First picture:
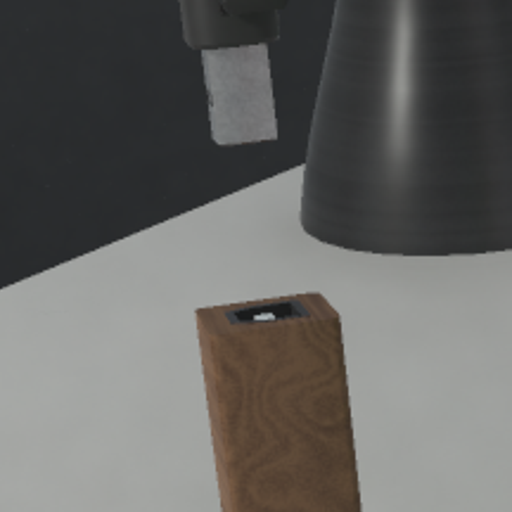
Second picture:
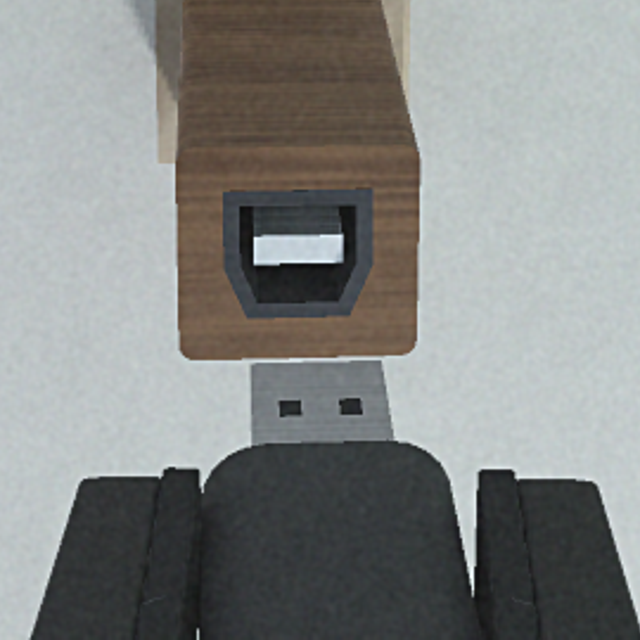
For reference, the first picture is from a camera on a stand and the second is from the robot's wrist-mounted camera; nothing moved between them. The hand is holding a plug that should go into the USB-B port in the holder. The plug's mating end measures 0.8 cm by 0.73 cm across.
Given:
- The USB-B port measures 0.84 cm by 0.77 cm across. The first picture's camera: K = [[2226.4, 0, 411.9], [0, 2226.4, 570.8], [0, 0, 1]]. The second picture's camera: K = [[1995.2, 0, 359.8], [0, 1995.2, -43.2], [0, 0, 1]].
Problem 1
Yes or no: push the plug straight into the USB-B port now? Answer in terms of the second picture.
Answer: Yes. It's lined up and straight, so push it straight in.
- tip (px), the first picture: (244, 140)
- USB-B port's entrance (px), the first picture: (265, 313)
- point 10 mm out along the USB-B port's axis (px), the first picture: (256, 235)
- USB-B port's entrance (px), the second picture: (298, 254)
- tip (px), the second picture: (315, 412)
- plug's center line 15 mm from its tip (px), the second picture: (328, 555)
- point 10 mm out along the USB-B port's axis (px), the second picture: (304, 319)
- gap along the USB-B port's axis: 2.21 cm
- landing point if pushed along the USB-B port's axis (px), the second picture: (300, 254)
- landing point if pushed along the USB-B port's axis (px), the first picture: (265, 313)
